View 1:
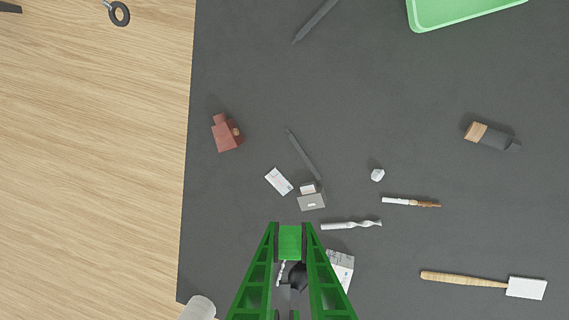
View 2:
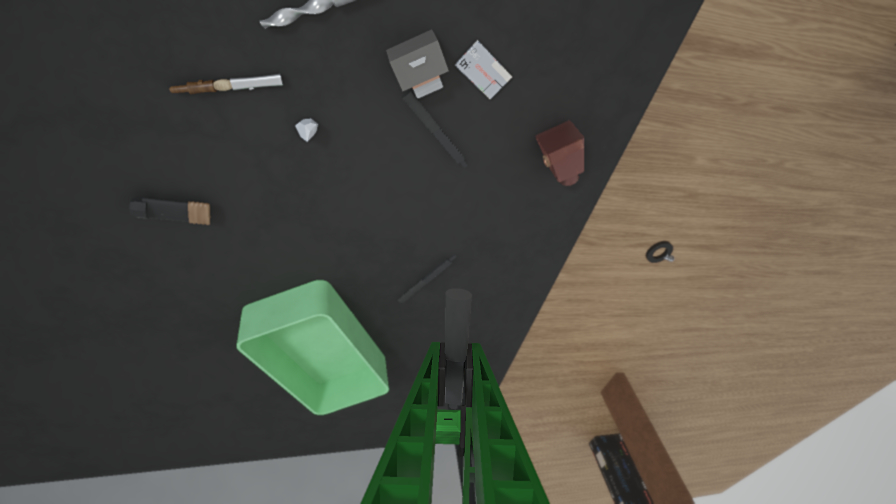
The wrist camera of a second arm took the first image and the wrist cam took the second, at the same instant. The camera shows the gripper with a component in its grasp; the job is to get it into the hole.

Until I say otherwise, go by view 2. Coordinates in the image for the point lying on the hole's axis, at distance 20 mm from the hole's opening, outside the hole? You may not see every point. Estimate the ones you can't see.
(448, 400)
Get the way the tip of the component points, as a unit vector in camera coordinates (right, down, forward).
[-0.01, 0.68, 0.73]
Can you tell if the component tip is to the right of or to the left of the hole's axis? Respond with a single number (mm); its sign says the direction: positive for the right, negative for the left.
+2.1
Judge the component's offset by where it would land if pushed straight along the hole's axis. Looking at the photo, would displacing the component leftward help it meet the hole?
Yes
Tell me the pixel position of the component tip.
(453, 408)
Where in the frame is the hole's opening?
(448, 419)
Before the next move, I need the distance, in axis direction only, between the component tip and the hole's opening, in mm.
10.3
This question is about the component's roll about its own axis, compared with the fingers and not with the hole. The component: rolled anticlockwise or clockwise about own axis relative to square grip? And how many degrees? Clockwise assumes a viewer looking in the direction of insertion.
Hard to tell from this view: probably between 19.0 degrees clockwise and 11.0 degrees anticlockwise. I'd look again from closer, or from another side.
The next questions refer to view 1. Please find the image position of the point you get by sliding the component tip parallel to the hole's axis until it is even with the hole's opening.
(284, 256)
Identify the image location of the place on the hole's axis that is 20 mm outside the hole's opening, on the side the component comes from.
(287, 283)
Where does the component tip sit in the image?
(284, 270)
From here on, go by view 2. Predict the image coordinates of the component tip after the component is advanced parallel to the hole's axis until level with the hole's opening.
(452, 418)
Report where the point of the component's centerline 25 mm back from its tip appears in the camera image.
(454, 382)
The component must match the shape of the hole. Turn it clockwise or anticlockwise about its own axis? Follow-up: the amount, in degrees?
Hard to tell from this view: somewhere between 16.0 degrees clockwise and 14.0 degrees anticlockwise. I'd look again from closer, or from another side.
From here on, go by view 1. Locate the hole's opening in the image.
(288, 256)
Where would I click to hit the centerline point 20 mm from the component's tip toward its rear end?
(284, 296)
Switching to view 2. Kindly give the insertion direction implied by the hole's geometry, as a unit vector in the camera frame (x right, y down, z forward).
[-0.01, 0.68, 0.73]
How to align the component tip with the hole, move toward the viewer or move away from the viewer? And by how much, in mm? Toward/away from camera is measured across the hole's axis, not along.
0.7 mm toward
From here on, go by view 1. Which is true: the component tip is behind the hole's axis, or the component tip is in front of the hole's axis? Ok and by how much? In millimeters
0.7 mm behind
